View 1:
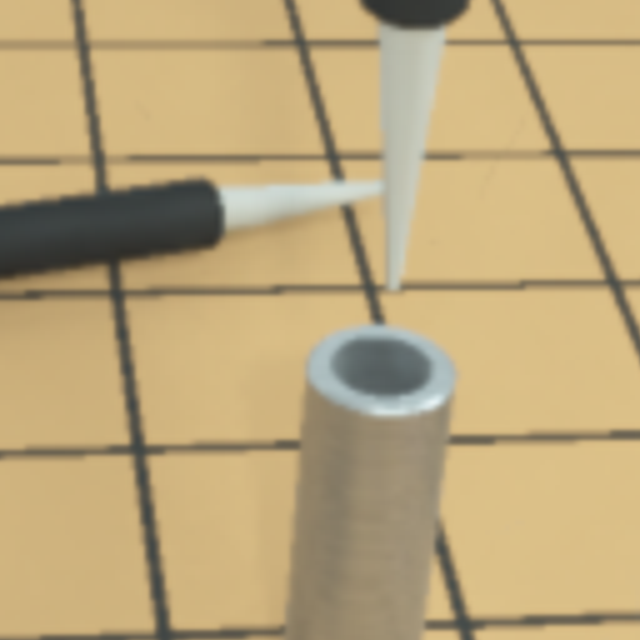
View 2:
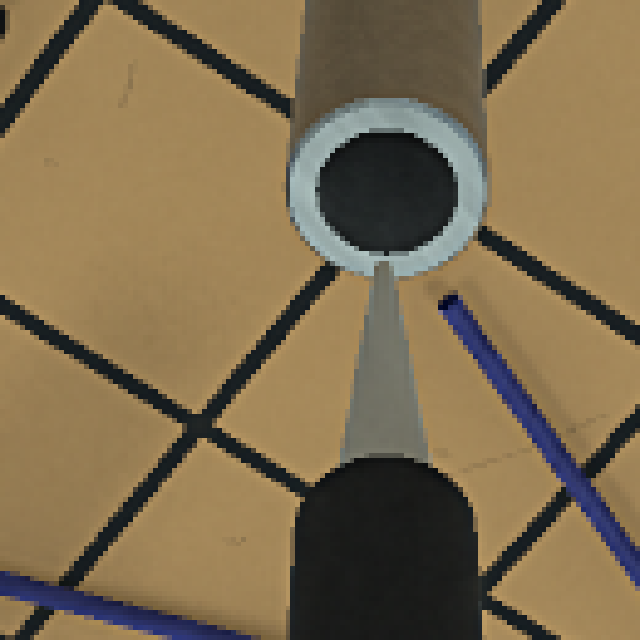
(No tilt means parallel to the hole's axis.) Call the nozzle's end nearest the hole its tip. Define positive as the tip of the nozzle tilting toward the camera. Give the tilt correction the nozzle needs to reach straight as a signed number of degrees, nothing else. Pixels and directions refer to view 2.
3

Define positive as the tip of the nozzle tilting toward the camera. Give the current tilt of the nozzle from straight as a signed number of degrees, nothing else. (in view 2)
-3

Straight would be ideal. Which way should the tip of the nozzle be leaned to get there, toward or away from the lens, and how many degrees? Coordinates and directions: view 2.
Toward the lens, 3°
